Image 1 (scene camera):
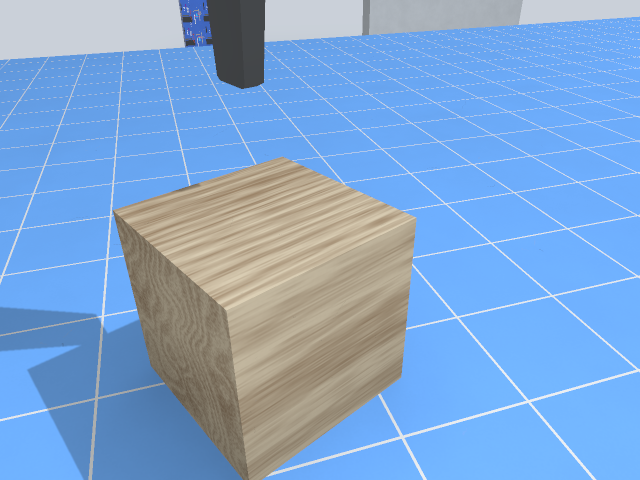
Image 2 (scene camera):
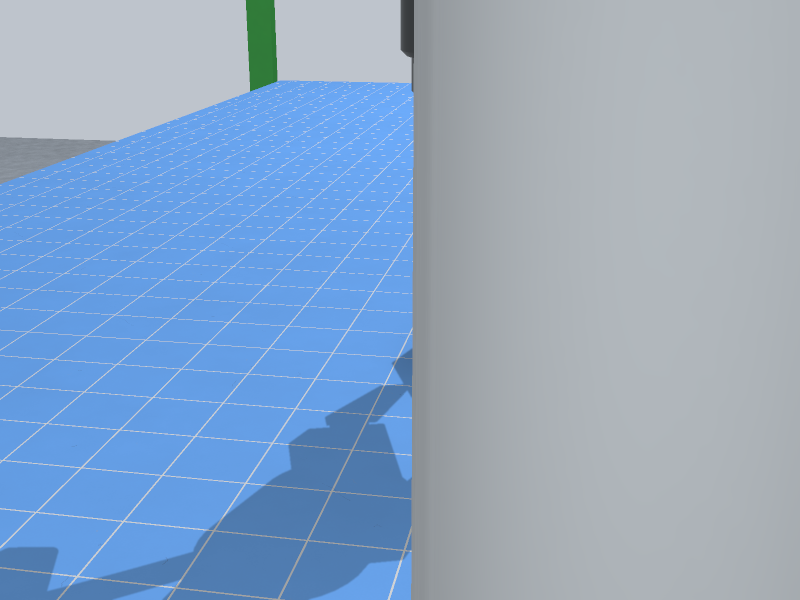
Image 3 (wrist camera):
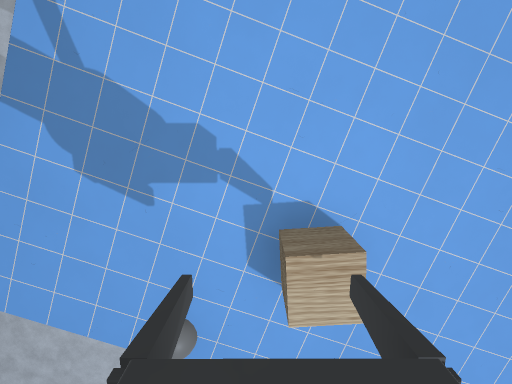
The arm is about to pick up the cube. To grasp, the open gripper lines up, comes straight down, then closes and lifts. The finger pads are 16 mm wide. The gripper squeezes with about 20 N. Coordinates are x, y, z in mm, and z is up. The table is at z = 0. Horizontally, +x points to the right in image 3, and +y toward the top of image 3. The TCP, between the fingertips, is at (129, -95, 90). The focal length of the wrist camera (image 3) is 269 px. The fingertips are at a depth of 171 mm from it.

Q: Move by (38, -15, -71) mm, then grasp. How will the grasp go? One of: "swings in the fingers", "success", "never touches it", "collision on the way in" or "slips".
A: success

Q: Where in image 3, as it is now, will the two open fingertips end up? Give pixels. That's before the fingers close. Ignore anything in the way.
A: (253, 257) and (364, 257)

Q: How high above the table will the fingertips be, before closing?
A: 19 mm

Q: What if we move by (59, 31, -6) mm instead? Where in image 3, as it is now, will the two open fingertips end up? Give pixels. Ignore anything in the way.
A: (286, 234) and (443, 234)

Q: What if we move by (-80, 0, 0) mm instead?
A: (66, 285) and (224, 285)

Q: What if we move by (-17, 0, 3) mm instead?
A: (164, 287) and (324, 287)

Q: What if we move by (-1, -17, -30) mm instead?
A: (201, 284) and (333, 284)

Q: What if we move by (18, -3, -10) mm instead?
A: (222, 281) and (370, 281)

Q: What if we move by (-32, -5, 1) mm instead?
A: (141, 293) and (299, 293)

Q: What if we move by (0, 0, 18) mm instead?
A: (185, 302) and (361, 302)

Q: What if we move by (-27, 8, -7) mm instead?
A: (153, 268) and (306, 268)
